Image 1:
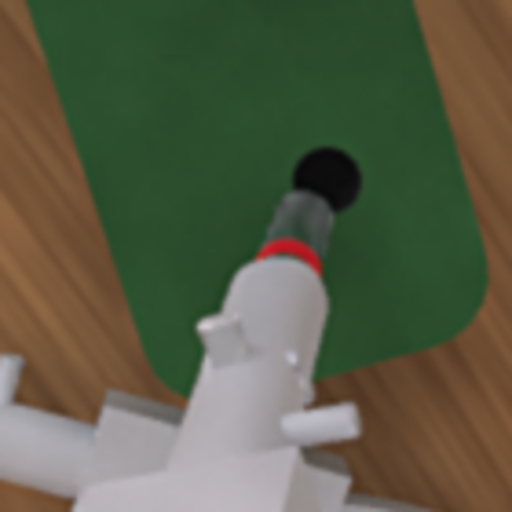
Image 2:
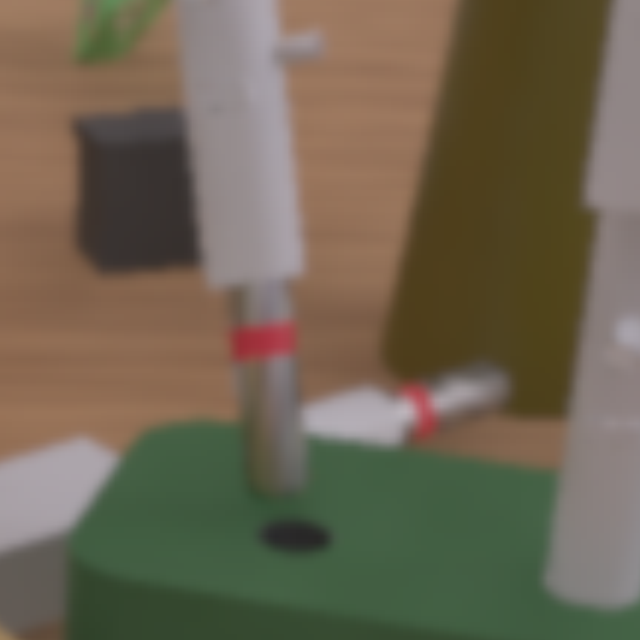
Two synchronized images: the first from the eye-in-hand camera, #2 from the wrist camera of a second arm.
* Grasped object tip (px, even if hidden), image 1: x=304, y=214
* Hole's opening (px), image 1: x=327, y=181
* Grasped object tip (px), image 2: x=279, y=495
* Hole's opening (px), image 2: x=295, y=536
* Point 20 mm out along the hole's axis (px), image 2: x=320, y=267
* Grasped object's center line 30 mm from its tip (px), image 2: x=232, y=64
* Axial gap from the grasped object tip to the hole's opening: 1.8 mm
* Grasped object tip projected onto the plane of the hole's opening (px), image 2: x=277, y=517
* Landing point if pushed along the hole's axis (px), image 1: x=303, y=212
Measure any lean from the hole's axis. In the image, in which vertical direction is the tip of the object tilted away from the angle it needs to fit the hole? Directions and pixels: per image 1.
Up
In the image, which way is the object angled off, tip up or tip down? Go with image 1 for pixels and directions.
Tip up
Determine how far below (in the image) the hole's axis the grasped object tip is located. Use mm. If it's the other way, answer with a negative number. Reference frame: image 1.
+2.6
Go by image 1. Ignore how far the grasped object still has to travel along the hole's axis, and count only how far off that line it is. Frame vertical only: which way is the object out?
Toward the bottom
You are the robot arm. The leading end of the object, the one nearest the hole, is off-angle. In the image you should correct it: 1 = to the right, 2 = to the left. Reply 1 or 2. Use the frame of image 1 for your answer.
2
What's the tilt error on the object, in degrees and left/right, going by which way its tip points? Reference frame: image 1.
10° right
